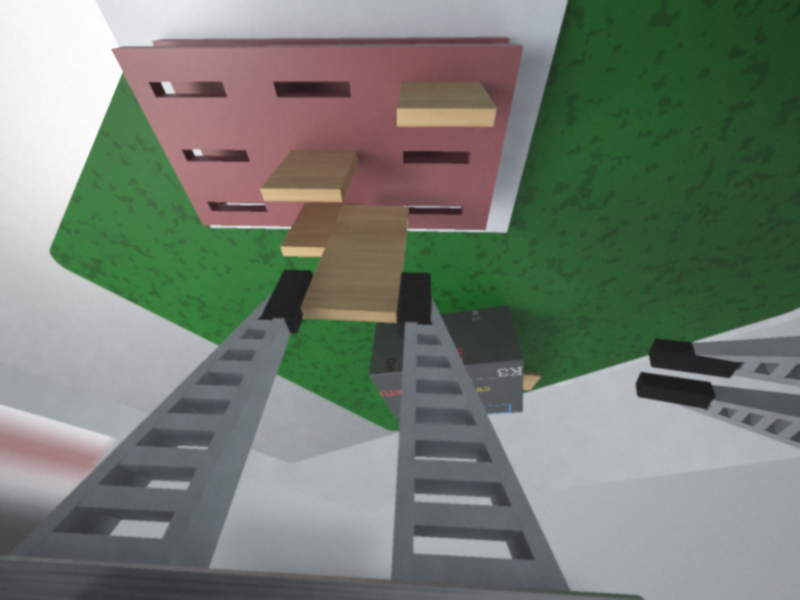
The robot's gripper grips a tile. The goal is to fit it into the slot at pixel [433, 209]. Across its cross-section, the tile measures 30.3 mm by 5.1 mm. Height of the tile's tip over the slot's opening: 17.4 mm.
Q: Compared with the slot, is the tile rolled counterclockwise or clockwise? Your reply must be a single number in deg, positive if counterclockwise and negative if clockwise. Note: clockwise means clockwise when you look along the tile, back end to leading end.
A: 0
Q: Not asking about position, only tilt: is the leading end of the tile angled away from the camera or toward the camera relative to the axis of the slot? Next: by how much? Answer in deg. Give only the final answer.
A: 1° toward
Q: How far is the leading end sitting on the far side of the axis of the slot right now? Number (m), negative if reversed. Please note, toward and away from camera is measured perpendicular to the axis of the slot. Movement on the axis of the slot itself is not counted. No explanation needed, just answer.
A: -0.0071
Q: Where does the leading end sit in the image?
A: [375, 210]
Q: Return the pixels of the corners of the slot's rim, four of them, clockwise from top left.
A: [403, 204], [463, 205], [462, 214], [403, 214]
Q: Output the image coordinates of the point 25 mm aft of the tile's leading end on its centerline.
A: [367, 242]
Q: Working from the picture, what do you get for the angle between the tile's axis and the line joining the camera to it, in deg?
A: 32
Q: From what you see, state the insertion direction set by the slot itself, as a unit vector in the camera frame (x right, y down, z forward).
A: [0.05, -0.70, 0.72]
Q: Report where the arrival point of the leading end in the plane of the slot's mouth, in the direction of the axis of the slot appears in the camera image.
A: [379, 192]
